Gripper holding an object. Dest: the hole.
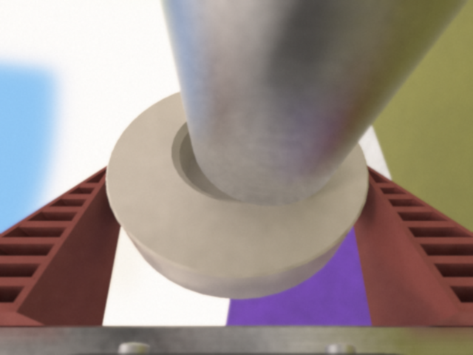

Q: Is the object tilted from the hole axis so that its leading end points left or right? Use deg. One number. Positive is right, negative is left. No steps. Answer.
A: -2.7
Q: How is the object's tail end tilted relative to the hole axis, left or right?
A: right
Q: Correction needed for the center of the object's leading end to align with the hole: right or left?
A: left
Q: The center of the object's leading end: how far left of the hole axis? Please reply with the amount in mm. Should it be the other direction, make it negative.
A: -6.7
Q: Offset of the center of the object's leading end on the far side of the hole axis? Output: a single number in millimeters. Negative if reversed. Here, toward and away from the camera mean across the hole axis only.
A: -6.5
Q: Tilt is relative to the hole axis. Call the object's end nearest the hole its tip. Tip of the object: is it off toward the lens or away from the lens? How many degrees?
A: Away from the lens, 13.4°
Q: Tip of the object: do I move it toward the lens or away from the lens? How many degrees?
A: Toward the lens, 13.4°
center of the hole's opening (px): (242, 144)
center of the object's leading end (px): (266, 136)
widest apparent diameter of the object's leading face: 148 px
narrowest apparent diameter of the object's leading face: 123 px
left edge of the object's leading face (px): (193, 130)
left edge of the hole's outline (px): (179, 141)
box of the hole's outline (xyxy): [178, 105, 306, 196]
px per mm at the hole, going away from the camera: 2.3
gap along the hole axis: 9.8 mm
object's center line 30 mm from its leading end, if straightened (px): (279, 10)
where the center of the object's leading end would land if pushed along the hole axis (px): (263, 161)
